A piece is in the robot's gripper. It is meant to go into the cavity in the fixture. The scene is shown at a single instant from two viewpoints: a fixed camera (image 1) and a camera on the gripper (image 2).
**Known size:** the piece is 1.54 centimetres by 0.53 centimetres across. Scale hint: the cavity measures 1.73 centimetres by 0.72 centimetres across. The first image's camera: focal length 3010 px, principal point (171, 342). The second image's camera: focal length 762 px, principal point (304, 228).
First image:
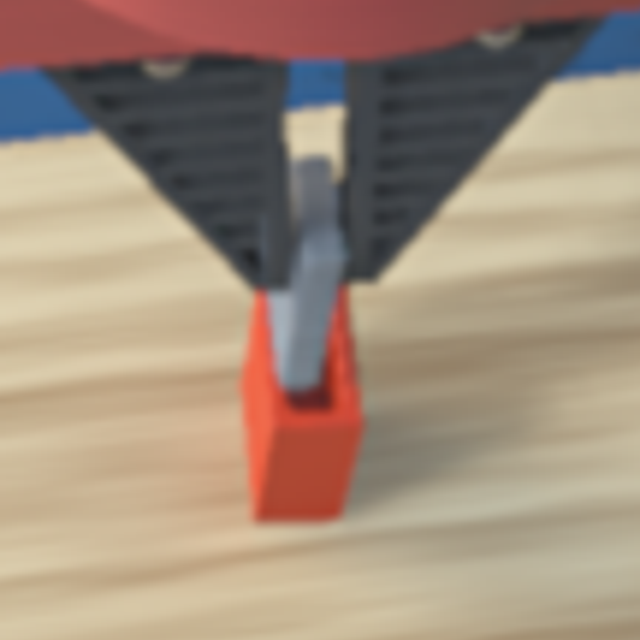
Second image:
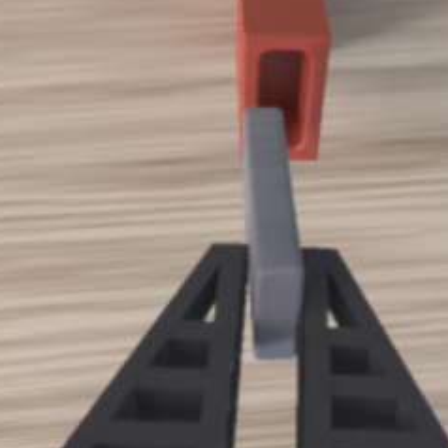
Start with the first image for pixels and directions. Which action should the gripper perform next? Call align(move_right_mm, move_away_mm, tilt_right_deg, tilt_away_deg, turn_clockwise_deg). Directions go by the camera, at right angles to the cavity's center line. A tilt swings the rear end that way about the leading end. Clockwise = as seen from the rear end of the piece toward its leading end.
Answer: align(2.8, 3.1, 0, -2, 1)
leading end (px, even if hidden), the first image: (292, 337)
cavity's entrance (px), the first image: (310, 352)
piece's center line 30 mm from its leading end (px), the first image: (317, 210)
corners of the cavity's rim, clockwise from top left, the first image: (278, 296), (331, 295), (343, 409), (289, 411)
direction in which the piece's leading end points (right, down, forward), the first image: [-0.07, 0.51, 0.86]
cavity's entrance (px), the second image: (283, 103)
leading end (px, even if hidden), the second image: (261, 151)
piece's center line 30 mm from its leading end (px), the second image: (277, 312)
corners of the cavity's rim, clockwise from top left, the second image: (261, 51), (312, 52), (302, 149), (256, 149)
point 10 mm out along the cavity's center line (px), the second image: (287, 145)
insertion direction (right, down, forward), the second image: [-0.08, -0.70, 0.71]
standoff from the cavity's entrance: 0.85 cm
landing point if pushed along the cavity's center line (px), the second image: (258, 116)
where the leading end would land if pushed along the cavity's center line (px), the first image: (286, 369)
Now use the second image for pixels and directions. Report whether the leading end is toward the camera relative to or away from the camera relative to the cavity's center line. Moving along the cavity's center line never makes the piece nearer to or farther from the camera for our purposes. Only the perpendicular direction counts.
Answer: away
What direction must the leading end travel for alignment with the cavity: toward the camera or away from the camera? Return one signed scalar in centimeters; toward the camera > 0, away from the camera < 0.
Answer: 0.19
